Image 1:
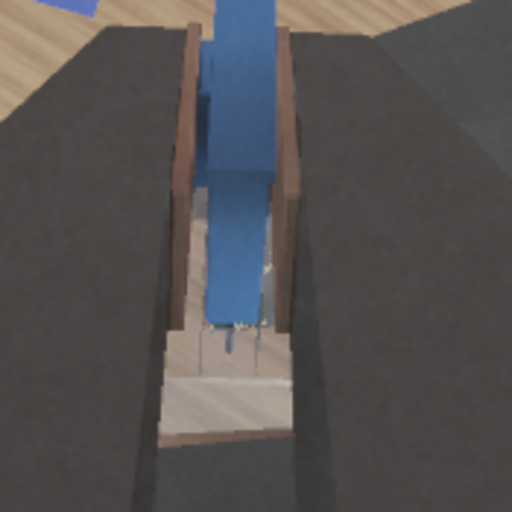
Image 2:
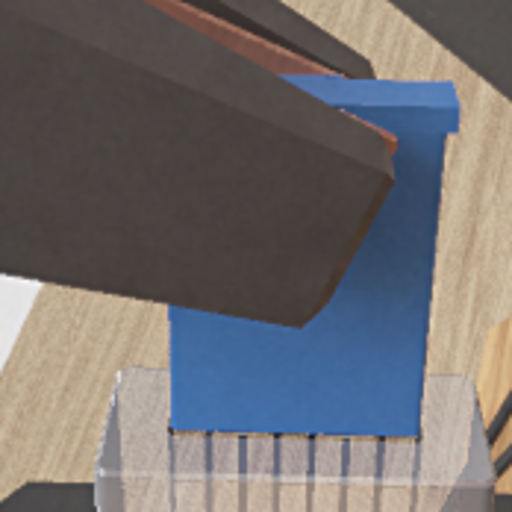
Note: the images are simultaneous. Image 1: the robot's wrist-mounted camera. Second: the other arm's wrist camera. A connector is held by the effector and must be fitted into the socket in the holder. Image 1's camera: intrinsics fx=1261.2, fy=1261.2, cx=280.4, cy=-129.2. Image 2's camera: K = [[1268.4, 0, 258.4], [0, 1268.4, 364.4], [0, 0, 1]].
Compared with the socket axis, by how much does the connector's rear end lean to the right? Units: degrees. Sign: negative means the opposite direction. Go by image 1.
0
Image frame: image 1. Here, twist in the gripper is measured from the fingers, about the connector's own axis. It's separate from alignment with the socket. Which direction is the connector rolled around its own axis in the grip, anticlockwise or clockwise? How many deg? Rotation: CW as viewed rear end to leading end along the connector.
0°
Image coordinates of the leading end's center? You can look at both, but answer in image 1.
[234, 232]
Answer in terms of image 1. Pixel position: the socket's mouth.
[233, 233]
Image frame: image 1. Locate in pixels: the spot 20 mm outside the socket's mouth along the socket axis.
[240, 124]
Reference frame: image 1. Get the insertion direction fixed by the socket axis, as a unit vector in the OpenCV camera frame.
[-0.06, 0.73, 0.69]
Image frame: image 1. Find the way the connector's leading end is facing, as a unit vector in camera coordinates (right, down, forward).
[-0.06, 0.73, 0.69]
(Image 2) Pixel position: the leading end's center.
[295, 418]
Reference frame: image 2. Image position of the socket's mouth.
[295, 419]
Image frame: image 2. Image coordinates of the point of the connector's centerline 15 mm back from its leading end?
[300, 260]
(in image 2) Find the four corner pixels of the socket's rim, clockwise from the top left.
[173, 397], [418, 404], [423, 443], [166, 435]
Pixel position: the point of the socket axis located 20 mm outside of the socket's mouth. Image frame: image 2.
[302, 204]
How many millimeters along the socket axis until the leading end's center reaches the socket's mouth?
0.1 mm
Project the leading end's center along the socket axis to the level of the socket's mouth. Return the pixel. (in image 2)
[295, 419]
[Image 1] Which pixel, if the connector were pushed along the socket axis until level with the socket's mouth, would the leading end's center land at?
[233, 233]
